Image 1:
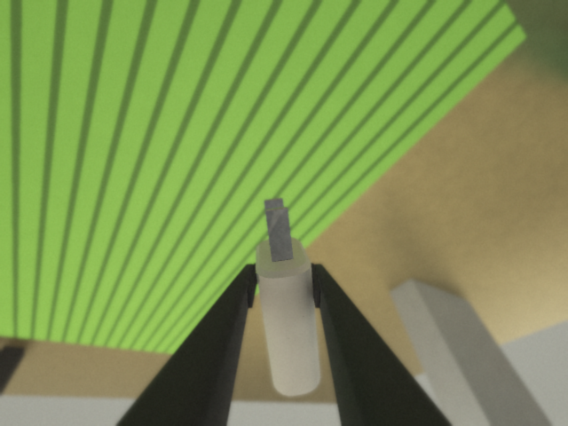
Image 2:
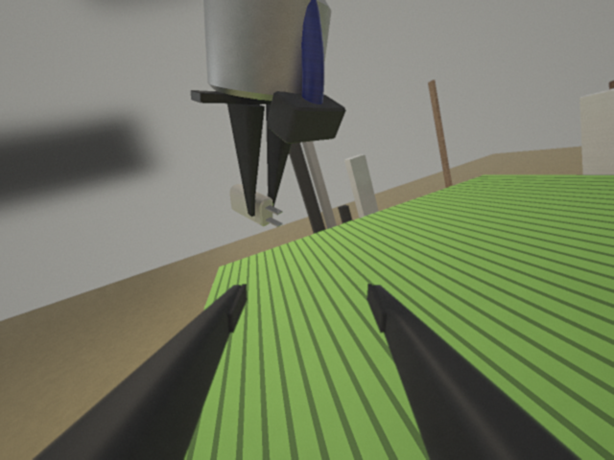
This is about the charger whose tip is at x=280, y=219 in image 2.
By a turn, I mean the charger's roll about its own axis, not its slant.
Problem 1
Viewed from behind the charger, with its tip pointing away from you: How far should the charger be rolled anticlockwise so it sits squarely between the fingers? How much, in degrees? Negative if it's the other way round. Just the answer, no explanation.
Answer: 6

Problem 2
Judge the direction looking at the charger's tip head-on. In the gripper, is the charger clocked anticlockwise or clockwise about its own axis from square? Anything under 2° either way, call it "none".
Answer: anticlockwise

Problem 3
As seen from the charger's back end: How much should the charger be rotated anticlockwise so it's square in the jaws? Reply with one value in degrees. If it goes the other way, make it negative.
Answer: 6
